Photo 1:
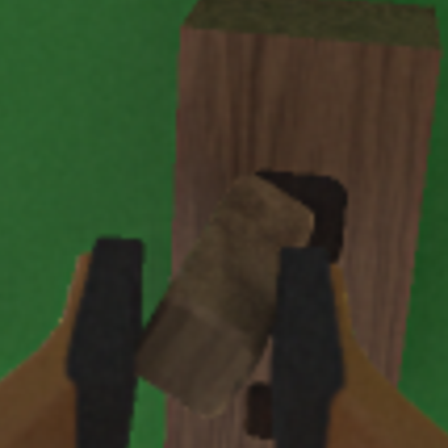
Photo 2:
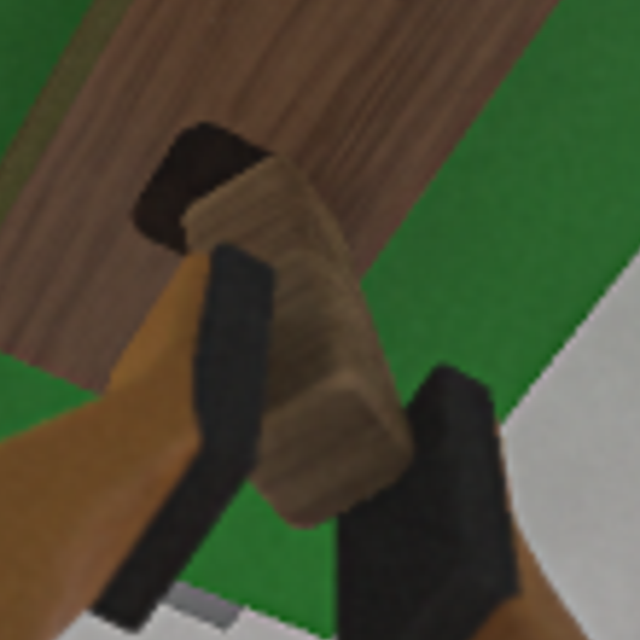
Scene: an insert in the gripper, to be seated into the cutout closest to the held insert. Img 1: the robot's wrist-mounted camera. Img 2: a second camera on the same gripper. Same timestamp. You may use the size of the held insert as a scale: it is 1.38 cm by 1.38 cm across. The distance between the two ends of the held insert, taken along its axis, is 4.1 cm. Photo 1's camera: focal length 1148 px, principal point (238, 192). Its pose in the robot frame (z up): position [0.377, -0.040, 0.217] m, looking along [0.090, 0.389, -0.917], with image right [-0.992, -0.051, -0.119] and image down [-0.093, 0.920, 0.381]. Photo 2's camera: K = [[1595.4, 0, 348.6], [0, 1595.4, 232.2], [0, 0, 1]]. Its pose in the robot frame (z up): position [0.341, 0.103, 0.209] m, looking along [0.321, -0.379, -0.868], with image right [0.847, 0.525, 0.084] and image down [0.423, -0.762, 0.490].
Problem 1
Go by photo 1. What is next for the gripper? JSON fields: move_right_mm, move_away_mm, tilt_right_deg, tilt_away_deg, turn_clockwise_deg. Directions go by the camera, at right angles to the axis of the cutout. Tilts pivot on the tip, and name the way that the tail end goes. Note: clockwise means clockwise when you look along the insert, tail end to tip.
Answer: {"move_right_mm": 4.9, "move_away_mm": -1.1, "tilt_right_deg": 6, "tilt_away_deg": -2, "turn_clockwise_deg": -27}
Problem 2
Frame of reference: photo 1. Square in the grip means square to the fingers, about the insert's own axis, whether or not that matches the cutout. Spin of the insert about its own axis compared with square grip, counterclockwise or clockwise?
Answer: clockwise
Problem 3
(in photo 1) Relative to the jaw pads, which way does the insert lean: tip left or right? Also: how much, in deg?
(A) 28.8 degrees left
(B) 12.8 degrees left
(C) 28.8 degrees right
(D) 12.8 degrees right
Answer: D
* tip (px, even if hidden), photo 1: (260, 222)
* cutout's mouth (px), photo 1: (293, 220)
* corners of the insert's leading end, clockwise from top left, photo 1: (247, 172), (313, 215), (273, 271), (208, 230)
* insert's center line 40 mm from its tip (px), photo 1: (193, 357)
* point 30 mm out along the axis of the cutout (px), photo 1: (276, 313)
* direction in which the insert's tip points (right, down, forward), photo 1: [0.22, -0.39, 0.89]
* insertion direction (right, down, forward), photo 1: [0.12, -0.38, 0.92]
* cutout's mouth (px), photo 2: (219, 201)
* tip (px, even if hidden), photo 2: (261, 222)
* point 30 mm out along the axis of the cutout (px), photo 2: (224, 356)
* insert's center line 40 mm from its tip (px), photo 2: (325, 454)
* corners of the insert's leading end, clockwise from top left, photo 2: (185, 212), (279, 154), (336, 232), (244, 287)
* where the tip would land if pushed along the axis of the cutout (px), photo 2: (261, 218)
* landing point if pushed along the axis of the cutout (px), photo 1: (261, 220)
